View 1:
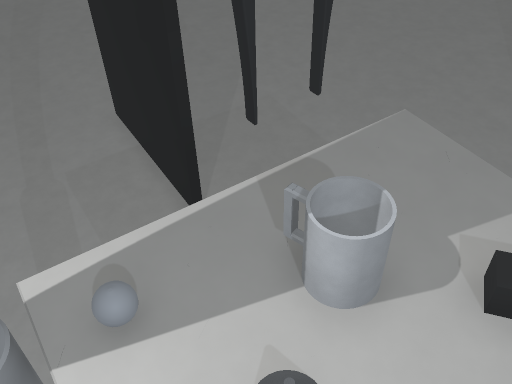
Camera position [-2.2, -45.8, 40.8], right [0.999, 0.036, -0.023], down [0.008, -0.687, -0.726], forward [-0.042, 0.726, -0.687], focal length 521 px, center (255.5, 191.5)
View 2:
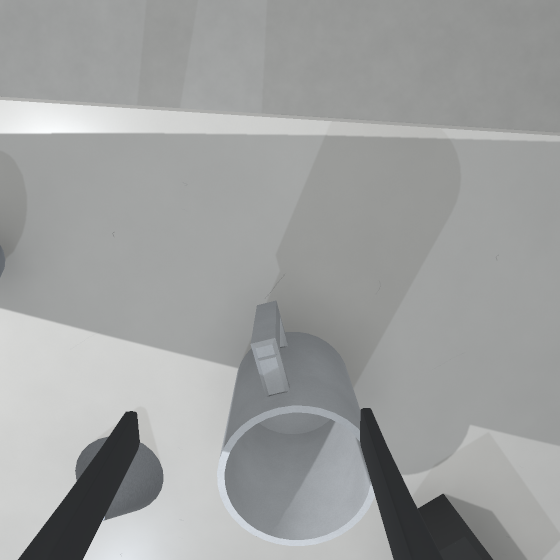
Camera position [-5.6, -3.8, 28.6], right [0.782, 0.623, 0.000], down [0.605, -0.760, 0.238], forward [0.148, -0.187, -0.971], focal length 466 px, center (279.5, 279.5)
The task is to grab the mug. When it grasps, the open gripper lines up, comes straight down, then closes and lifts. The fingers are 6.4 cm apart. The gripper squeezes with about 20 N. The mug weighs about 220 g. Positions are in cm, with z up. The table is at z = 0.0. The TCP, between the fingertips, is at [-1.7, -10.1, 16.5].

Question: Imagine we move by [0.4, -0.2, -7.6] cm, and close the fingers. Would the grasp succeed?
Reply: No

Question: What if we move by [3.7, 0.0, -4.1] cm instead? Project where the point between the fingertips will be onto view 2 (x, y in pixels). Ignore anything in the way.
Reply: [332, 422]

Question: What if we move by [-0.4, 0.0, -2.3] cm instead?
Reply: [243, 381]

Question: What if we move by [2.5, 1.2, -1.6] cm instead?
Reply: [335, 416]

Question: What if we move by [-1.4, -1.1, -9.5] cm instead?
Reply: [225, 318]

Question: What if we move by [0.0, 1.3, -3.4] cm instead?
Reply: [278, 347]
